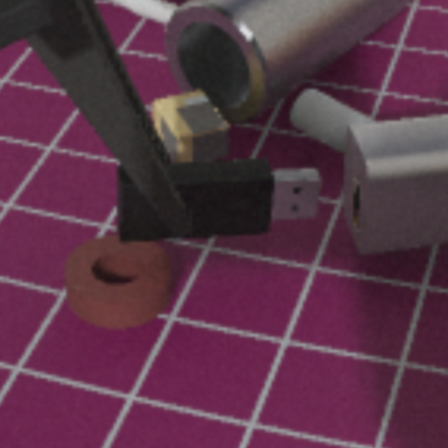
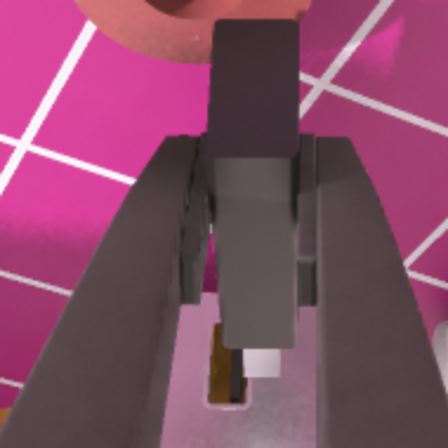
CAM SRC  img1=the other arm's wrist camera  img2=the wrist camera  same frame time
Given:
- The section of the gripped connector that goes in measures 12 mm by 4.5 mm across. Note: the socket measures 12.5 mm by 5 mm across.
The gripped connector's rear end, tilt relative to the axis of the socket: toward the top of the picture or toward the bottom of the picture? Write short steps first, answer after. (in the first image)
Tip at (316, 192)
30 mm back along its center line: (195, 200)
If it were straight, that would be at (195, 206)
The difference has a component of 5.7 px toward the top of the picture
At about 4.14 px/mm, that's 5.7 / 4.14 = 1.4 mm
Its rear end leans asin(1.4 / 30) = 3° that way, so its tip points toward the bottom of the picture
Final answer: up

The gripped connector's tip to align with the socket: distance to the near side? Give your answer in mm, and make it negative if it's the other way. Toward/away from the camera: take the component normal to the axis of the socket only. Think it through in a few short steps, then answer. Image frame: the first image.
The first image: tip at (316, 192), socket at (356, 204)
The second image: tip at (263, 335), socket at (229, 363)
Let g be the gap along the axis, d the offset away from the first image's camera, and s the offset downward in the first image
s ≈ -4.1 mm
In the first image it looks 9.4 mm out along the axis: 0.97 g + 0.23 d = 9.4
In the second image it looks 4.5 mm across the axis (right is positive): 0.83 d - 0.55 s = 4.5
Solving: g = 9.0 mm, d = 2.7 mm
Final answer: +2.7

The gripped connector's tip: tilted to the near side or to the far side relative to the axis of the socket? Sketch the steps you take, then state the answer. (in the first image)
If it were straight, the gripped connector would be seen about 78° from end-on
It's seen about 76° from end-on
Its rear end leans 78 - 76 = 2° to the near side, so its tip points to the far side
Final answer: far side

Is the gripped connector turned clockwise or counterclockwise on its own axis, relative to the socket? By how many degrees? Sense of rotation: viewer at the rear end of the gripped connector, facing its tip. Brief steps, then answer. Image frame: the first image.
Across its tip, its midline runs from (314, 212) to (318, 172)
Matched to the socket, that would run from (313, 212) to (318, 173)
So it's rolled about 0°
Final answer: 0 degrees

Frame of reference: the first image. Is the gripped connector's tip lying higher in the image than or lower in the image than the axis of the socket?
higher

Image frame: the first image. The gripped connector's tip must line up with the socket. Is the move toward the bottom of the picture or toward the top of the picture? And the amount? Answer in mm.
4.1 mm down
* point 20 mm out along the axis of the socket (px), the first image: (276, 214)
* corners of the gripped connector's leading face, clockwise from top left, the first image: (316, 167), (321, 178), (316, 217), (311, 206)
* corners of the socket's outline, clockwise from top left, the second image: (212, 323), (249, 324), (246, 405), (207, 404)
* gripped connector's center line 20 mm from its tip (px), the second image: (260, 248)
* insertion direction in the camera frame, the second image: [-0.02, 0.65, 0.76]
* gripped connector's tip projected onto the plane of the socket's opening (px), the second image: (263, 374)
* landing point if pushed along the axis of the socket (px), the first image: (351, 188)
